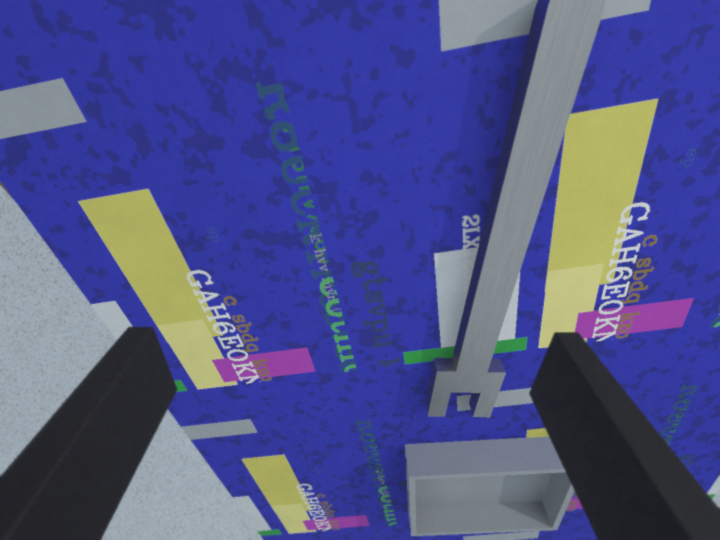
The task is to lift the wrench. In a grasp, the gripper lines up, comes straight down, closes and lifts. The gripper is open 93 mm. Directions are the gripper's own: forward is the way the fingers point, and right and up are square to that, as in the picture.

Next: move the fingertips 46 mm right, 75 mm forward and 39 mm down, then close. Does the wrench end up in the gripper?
Yes
